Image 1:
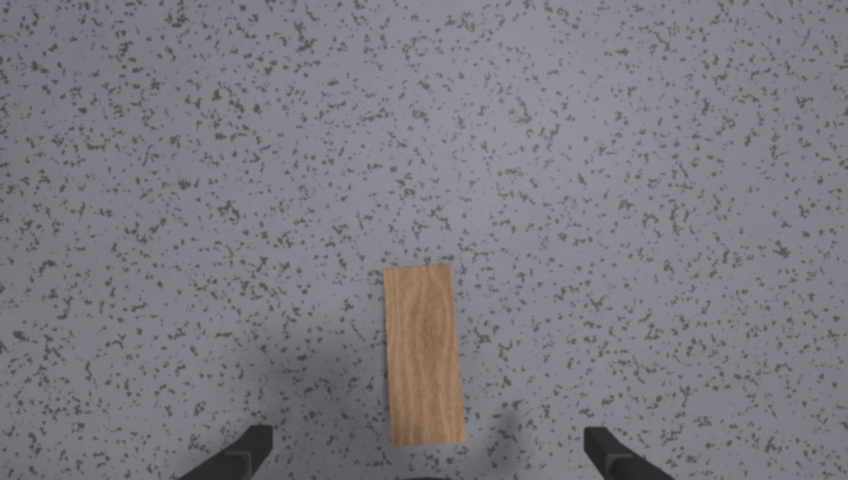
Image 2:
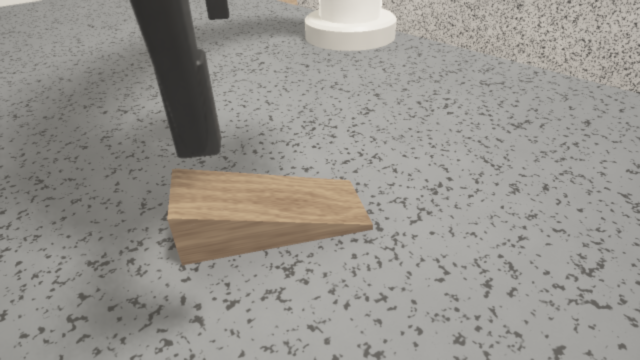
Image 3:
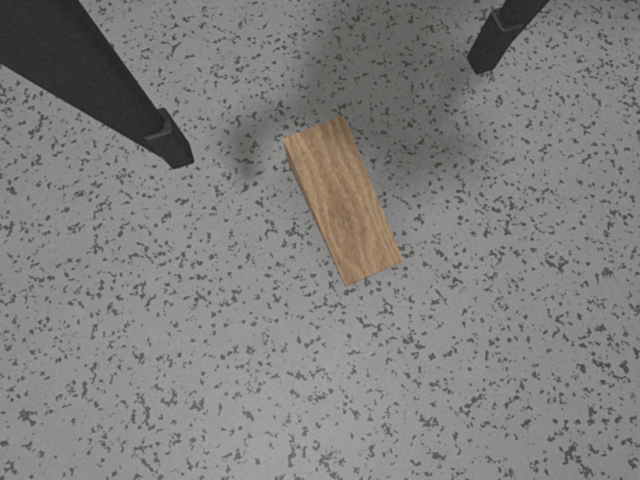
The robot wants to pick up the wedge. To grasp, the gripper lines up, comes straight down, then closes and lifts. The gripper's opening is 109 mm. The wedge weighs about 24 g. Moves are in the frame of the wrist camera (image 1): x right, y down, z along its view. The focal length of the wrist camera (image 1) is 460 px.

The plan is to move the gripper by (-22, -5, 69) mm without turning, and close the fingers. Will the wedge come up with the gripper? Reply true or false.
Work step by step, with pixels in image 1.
Open fingertips: (275, 369) and (492, 370)
Their height above the table: 8 mm
Way in: clear.
The fingers overlap it by 11 mm from their tips.
Width at the pads: 34 mm
Once gripped, the pads press on it head-on.
Weight: about 24 g
Center of mass: (424, 370), 0 mm horizontally from the middle of where it's gripped
The pads can hold that.
Answer: true

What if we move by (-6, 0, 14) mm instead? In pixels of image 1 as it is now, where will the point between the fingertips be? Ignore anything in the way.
(410, 422)

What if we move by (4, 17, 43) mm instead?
(436, 435)
